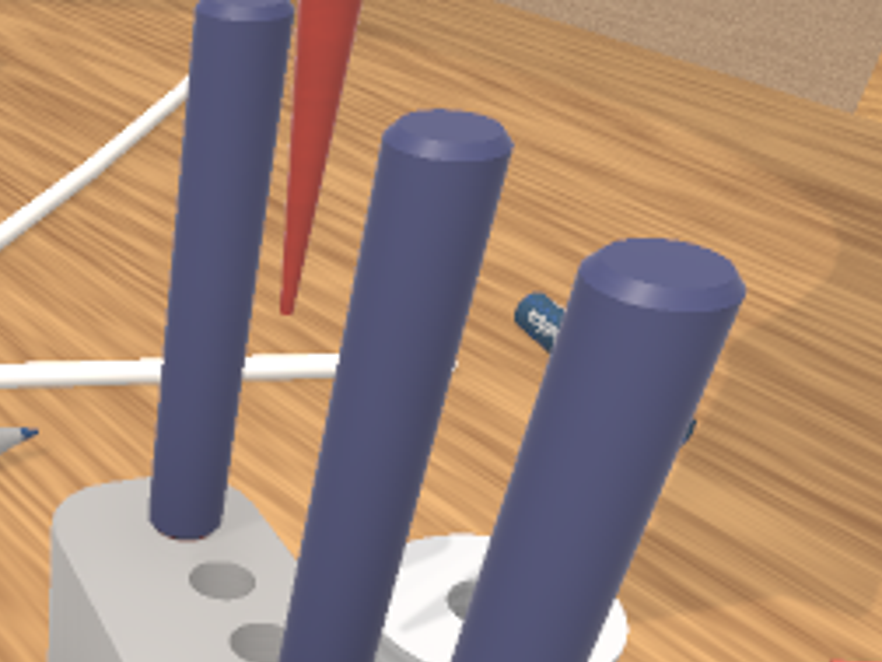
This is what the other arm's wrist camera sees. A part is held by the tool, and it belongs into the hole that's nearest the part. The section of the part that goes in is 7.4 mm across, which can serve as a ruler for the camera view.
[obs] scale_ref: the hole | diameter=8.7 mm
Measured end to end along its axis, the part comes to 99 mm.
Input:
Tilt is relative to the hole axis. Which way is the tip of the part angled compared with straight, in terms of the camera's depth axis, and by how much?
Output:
Toward the camera, 4°
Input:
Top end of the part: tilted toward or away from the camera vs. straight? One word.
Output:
away
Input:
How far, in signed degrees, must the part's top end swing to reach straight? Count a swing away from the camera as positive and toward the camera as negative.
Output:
-4°
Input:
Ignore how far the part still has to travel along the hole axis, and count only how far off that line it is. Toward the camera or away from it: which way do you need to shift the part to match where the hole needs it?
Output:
Away
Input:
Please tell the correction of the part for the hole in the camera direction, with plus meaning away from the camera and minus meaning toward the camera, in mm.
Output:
+1 mm
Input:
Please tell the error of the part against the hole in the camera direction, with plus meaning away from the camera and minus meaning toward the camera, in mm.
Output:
-1 mm
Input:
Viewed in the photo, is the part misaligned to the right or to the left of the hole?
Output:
Right
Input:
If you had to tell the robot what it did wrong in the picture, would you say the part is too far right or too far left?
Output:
I'd say it's too far right.
